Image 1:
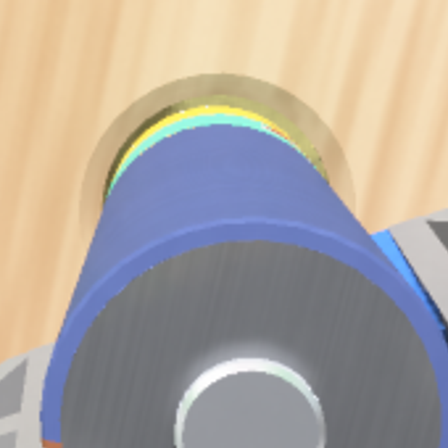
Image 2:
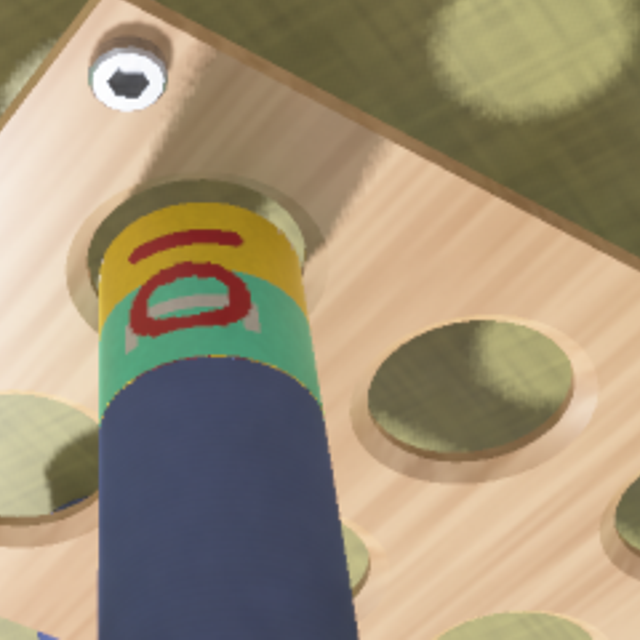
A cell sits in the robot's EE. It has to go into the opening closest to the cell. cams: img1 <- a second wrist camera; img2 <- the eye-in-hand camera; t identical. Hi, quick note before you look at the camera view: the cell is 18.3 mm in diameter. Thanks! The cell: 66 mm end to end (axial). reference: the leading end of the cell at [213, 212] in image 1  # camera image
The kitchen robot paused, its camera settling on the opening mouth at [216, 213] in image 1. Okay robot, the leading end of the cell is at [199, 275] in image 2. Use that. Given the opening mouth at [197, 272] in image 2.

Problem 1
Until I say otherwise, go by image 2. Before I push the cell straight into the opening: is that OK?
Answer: Yes. It's lined up and straight, so guide it straight in.
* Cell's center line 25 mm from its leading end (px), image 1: [221, 263]
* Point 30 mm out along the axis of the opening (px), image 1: [228, 278]
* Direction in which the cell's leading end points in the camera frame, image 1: [0.07, -0.23, 0.97]
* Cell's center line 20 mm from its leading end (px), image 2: [213, 457]
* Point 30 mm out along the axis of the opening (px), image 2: [219, 566]
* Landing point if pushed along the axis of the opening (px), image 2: [199, 274]
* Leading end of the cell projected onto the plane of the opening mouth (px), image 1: [213, 212]
